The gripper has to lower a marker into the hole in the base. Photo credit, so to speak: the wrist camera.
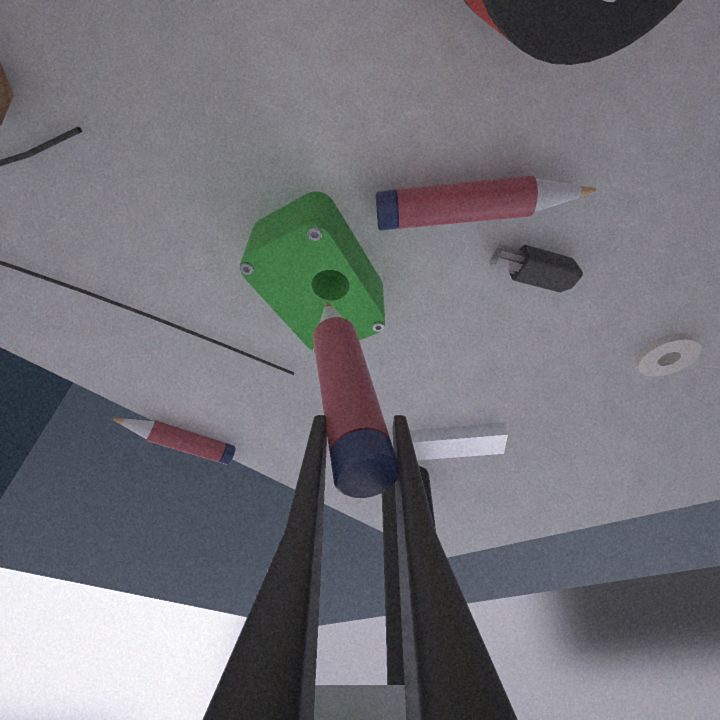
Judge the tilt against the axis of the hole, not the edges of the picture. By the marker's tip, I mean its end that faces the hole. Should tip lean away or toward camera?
toward

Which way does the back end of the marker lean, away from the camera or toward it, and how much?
Toward the camera, 13 degrees.

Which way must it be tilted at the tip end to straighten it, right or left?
right

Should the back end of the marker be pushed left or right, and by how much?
Left, 8°

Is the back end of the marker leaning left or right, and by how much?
Right, 8°
